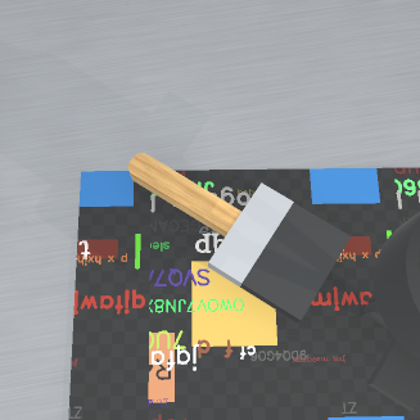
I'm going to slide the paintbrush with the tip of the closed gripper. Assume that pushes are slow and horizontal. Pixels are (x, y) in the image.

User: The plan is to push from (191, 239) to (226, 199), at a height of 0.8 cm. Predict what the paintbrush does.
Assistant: It slides, and turns clockwise by about 25° (seen from above).
